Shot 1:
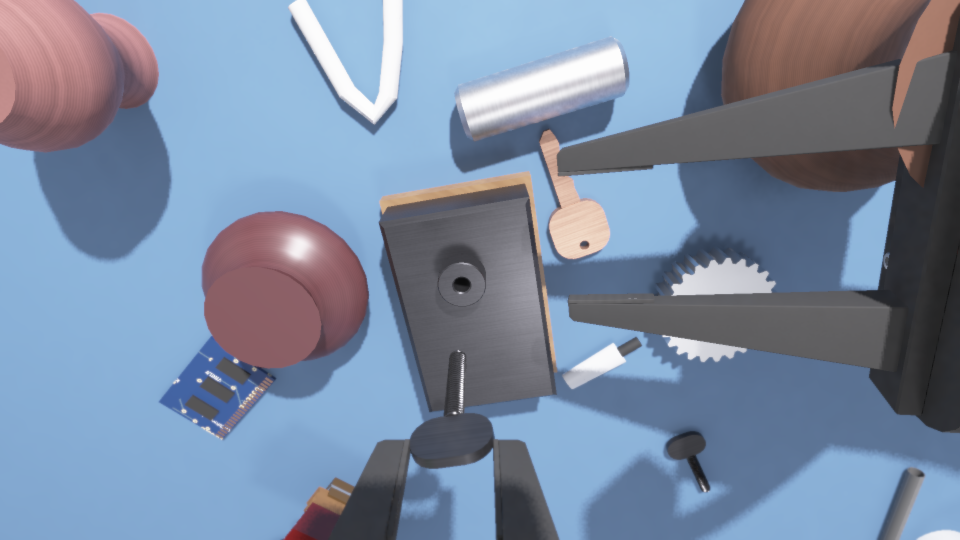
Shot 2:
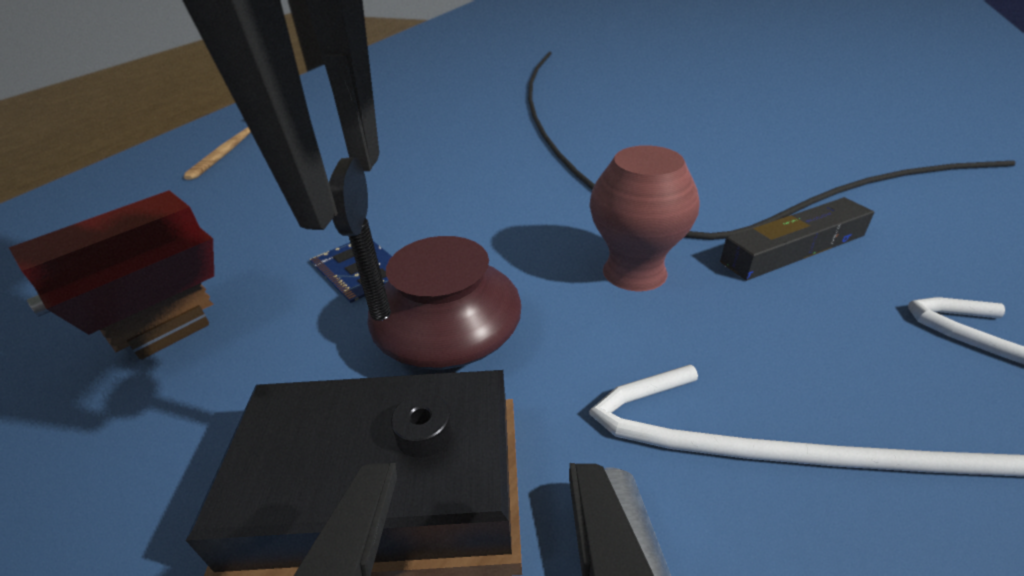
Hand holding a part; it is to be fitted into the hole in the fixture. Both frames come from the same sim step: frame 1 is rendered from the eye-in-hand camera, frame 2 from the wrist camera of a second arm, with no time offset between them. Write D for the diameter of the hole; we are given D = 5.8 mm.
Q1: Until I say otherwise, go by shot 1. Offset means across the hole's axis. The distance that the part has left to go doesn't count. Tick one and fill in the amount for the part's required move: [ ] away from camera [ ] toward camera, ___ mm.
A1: Toward camera, 3.7 mm
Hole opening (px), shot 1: (461, 285)
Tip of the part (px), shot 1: (458, 357)
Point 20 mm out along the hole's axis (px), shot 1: (459, 313)
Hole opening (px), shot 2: (420, 415)
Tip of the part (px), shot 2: (381, 314)
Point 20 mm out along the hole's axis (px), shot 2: (408, 367)
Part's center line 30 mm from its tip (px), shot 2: (352, 206)
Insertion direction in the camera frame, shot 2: [0.04, 0.78, 0.62]
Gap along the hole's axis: 38.8 mm
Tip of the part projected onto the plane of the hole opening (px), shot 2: (407, 414)
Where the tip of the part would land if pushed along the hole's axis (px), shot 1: (462, 295)
